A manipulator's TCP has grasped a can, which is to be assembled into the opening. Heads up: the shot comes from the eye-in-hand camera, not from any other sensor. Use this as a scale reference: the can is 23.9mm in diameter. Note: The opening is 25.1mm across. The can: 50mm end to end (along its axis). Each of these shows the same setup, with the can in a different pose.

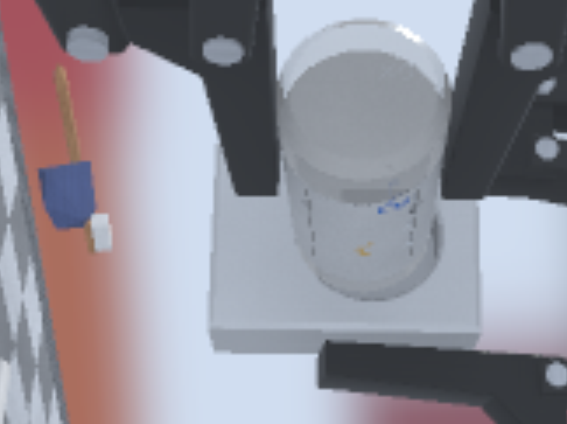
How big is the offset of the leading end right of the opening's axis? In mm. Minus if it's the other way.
-1.8
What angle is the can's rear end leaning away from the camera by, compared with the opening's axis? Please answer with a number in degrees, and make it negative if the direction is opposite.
-2
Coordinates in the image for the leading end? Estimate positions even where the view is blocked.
(362, 231)
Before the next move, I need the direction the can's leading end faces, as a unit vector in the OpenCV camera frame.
[0.04, 0.25, 0.97]

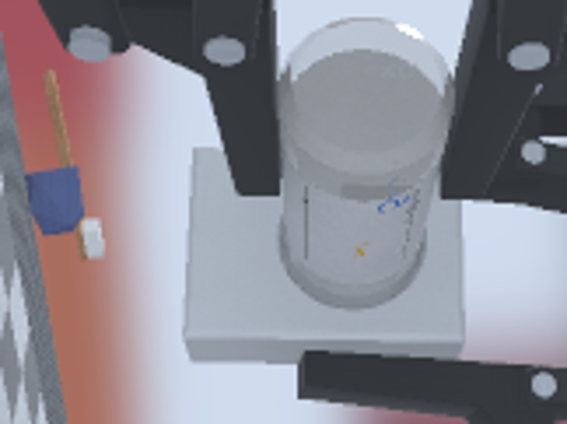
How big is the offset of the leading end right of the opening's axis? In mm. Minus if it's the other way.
0.0
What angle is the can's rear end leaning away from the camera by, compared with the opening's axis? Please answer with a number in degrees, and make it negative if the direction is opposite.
0
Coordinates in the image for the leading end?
(352, 236)
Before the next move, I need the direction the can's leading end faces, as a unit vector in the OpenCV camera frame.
[-0.01, 0.28, 0.96]
